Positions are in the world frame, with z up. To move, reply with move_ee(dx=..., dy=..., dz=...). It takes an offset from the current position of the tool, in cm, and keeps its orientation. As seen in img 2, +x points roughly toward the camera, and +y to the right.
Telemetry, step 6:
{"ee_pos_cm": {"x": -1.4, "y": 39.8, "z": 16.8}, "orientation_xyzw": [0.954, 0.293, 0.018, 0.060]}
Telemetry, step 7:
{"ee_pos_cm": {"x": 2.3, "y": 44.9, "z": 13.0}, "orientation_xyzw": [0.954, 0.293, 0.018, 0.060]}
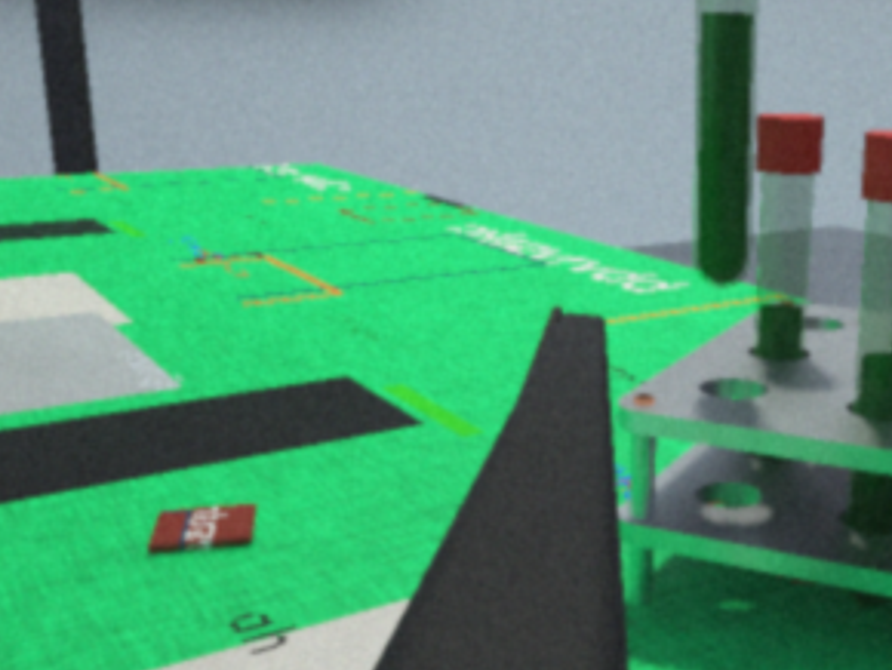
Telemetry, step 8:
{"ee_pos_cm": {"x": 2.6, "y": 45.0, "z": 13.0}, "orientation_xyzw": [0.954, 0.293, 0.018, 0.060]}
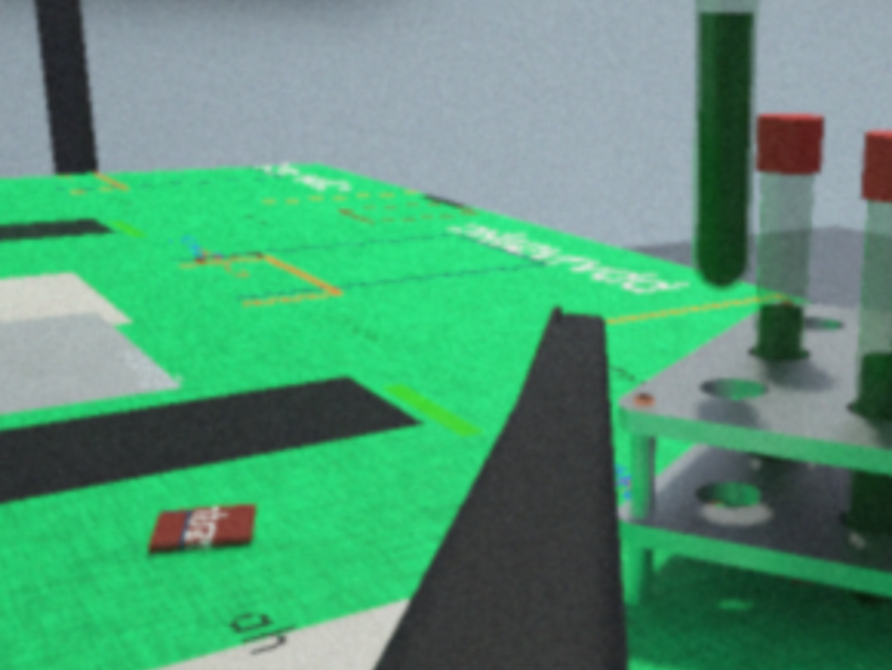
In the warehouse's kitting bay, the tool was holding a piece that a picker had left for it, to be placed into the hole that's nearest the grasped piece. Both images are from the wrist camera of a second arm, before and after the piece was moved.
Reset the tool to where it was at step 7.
move_ee(dx=-0.3, dy=-0.1, dz=0.0)
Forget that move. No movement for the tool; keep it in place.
move_ee(dx=0.0, dy=0.0, dz=0.0)
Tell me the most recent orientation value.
[0.954, 0.293, 0.018, 0.060]
